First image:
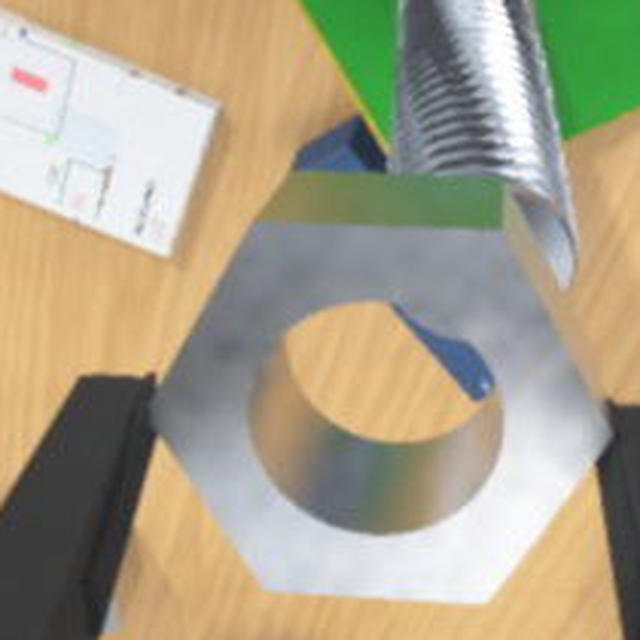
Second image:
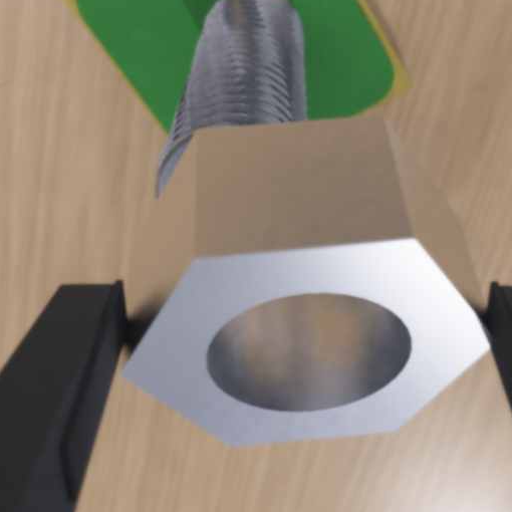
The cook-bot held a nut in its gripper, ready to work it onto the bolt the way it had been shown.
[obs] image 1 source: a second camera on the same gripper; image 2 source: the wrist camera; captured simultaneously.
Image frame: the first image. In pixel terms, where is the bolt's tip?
[480, 268]
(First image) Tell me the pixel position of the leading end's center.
[394, 343]
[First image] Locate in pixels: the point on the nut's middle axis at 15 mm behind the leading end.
[381, 399]
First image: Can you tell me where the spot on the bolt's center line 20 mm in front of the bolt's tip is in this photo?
[487, 375]
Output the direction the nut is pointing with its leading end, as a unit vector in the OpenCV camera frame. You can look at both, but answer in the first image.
[0.08, -0.36, 0.93]
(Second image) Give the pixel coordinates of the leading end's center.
[296, 230]
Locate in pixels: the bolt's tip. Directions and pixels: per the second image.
[231, 196]
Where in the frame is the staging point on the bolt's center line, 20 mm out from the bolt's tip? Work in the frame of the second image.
[220, 272]
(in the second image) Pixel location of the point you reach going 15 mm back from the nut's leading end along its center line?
[305, 320]
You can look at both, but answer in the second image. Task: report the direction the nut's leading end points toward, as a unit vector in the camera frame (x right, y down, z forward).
[-0.08, -0.69, 0.72]
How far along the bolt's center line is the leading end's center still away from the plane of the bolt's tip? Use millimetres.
12.9 mm
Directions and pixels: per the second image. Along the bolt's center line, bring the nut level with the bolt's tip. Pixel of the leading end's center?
[296, 185]
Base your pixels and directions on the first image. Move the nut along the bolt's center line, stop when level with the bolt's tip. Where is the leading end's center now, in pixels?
[397, 277]
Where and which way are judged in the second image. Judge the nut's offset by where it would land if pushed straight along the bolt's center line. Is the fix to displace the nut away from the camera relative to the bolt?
Yes
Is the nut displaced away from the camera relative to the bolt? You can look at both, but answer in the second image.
No
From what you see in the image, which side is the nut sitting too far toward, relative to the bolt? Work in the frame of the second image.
The right
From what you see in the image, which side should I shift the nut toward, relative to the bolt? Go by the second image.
The left
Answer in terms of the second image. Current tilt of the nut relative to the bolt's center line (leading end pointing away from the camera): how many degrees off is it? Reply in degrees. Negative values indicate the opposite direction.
-15
